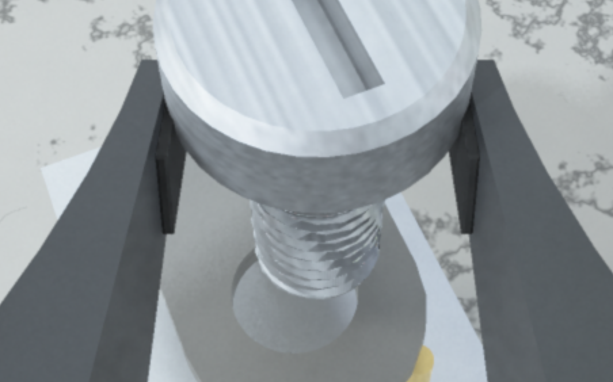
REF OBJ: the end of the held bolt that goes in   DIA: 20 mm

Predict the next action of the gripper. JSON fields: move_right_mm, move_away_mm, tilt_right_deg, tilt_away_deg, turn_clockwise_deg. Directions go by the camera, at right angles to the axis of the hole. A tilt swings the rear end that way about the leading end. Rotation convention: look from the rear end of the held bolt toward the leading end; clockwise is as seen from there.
{"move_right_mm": -3.8, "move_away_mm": -4.2, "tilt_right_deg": 0, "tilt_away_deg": 0, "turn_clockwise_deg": 0}
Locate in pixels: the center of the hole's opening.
x=294, y=291
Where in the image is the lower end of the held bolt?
x=317, y=243
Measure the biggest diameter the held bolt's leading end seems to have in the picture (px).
115
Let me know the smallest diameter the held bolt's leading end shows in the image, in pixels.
105
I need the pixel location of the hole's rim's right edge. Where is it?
x=358, y=290
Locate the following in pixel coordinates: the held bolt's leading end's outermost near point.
x=318, y=297
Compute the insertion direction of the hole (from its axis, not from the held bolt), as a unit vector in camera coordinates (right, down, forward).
[0.00, 0.60, 0.80]
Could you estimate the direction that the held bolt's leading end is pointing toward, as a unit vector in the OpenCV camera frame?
[0.00, 0.60, 0.80]
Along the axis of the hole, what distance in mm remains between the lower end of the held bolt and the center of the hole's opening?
8.6 mm
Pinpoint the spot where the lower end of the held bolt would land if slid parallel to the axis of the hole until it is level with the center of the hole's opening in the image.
x=317, y=267
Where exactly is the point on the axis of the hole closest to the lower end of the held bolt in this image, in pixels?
x=293, y=268
